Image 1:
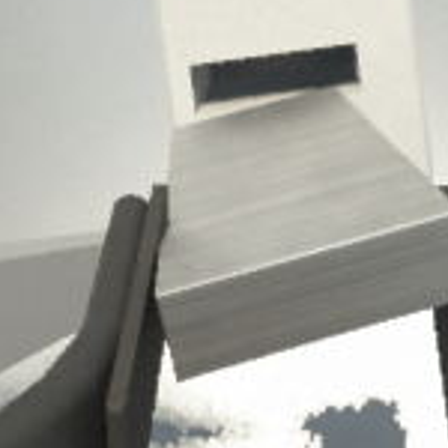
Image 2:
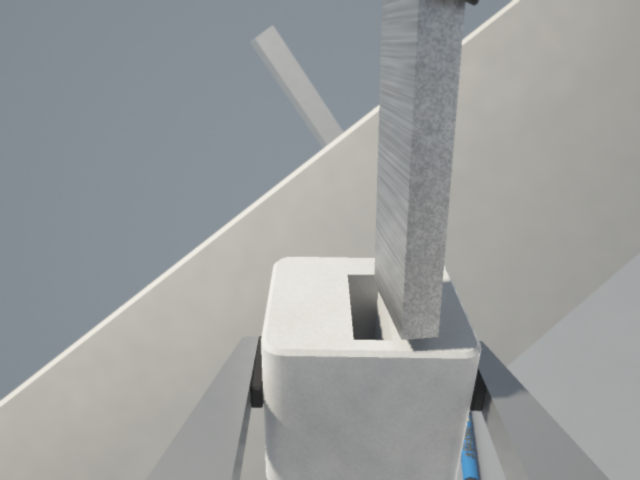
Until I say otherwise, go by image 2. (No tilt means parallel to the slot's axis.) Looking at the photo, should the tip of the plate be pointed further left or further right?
It should be pointed further left.
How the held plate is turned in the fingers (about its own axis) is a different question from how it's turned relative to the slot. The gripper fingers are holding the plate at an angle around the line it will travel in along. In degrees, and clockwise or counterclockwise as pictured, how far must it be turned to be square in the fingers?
14 degrees, clockwise
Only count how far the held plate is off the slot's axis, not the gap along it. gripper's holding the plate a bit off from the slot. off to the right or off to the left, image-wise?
to the right
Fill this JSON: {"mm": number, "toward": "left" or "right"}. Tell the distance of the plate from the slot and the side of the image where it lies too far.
{"mm": 7.2, "toward": "right"}
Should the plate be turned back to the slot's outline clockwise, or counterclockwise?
clockwise
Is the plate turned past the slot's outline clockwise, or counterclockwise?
counterclockwise
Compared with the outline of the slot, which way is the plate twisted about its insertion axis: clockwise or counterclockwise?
It's twisted counterclockwise.
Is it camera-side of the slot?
Yes.
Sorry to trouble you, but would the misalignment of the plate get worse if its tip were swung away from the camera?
No
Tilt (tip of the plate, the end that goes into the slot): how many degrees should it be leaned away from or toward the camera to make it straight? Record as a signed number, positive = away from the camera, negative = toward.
5°
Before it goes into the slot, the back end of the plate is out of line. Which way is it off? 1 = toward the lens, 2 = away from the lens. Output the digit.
2
